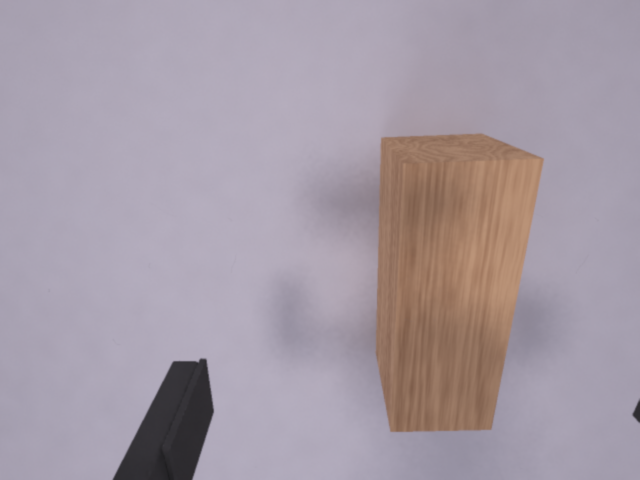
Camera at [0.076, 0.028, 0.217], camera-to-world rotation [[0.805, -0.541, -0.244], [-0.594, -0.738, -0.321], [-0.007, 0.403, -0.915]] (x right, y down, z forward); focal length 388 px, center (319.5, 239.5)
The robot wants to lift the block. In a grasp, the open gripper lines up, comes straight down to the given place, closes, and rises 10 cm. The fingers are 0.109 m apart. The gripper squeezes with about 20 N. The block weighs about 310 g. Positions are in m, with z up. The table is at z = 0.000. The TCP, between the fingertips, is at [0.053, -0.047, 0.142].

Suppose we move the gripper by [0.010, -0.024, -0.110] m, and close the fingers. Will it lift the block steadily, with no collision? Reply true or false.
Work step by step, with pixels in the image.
Open fingertips: [310, 249] and [517, 250]
Their height above the table: 0.032 m
Way in: clear.
The fingers overlap it by 0.033 m from their tips.
Width at the pads: 0.056 m
Once gripped, the pads press on it about 5° from head-on.
Weight: about 310 g
Center of mass: [436, 283], 0.020 m horizontally from the middle of where it's gripped
The pads can hold that.
Answer: true
